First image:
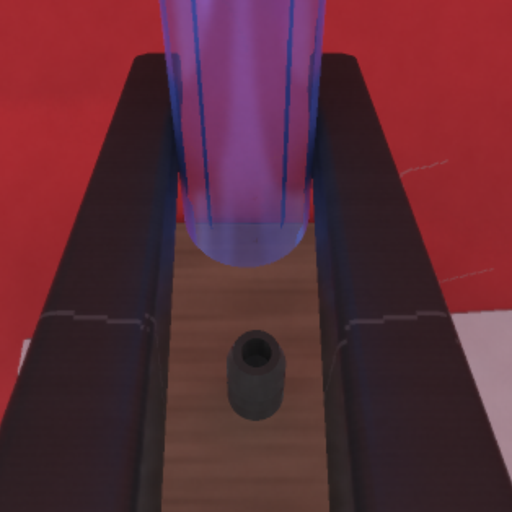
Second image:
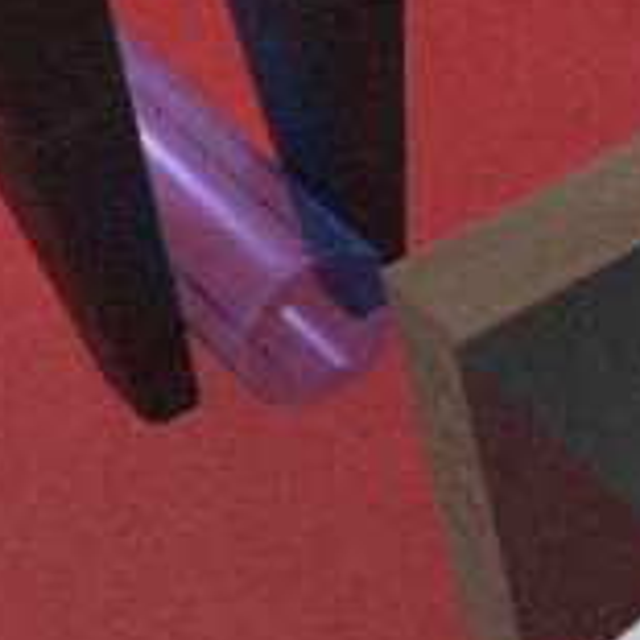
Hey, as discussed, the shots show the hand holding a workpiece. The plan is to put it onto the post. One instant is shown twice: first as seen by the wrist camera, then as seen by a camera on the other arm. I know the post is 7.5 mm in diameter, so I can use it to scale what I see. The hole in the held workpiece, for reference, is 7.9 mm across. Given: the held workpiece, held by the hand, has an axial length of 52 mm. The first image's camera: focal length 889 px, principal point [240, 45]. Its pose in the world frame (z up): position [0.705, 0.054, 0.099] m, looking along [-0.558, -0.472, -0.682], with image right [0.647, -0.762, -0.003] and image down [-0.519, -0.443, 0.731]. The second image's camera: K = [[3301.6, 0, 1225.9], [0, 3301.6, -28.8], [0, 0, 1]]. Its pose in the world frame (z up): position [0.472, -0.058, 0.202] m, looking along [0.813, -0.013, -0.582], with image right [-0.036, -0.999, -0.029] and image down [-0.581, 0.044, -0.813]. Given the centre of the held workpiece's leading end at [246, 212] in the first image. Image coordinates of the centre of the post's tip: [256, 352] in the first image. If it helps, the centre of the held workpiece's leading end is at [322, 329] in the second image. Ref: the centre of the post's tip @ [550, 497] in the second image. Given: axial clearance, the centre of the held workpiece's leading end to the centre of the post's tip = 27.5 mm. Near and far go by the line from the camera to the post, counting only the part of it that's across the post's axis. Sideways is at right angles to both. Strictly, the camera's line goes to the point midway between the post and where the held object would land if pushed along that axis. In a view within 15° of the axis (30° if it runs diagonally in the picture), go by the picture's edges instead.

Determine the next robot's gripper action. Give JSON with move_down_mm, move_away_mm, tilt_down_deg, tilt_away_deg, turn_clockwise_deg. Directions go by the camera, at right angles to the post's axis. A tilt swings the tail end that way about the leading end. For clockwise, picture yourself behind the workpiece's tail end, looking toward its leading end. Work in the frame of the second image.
{"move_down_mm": -2.1, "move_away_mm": -1.8, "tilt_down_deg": 0, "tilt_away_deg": 1, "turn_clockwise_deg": 0}
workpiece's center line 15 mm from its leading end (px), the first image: [244, 123]
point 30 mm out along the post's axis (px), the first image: [259, 221]
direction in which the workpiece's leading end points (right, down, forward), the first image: [0.01, 0.67, 0.74]
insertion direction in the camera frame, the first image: [0.00, 0.68, 0.73]
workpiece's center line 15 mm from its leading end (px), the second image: [214, 229]
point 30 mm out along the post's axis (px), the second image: [313, 278]
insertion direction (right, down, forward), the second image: [0.68, 0.41, -0.61]
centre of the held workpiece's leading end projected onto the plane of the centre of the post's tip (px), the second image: [540, 534]
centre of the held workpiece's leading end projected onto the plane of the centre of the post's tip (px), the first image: [246, 333]
